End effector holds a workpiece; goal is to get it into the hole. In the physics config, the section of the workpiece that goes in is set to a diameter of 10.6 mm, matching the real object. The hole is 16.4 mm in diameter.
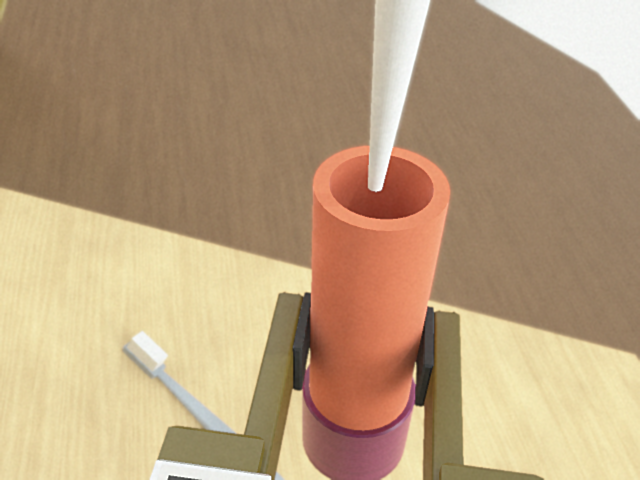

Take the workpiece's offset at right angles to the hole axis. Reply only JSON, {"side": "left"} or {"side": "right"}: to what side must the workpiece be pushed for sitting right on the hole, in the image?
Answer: {"side": "right"}
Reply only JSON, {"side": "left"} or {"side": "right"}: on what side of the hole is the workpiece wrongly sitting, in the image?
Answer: {"side": "left"}
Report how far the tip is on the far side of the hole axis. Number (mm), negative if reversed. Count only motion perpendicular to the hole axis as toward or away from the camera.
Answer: -4
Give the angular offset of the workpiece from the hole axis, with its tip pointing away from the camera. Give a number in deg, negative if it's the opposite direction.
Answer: -3
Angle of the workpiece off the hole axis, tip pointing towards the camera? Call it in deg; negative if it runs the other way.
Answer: 3
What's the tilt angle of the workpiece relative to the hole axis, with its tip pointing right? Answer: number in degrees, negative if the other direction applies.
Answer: -2
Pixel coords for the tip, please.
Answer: (374, 187)
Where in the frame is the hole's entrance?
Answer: (381, 184)
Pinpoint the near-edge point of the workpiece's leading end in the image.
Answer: (374, 191)
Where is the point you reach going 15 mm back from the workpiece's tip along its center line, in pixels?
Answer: (388, 96)
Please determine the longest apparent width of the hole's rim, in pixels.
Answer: 105
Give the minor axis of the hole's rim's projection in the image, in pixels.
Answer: 64
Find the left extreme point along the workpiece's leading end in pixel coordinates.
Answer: (367, 186)
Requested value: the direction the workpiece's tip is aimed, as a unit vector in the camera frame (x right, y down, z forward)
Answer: [-0.06, 0.76, 0.65]
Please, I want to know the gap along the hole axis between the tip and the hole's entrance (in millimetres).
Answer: 3
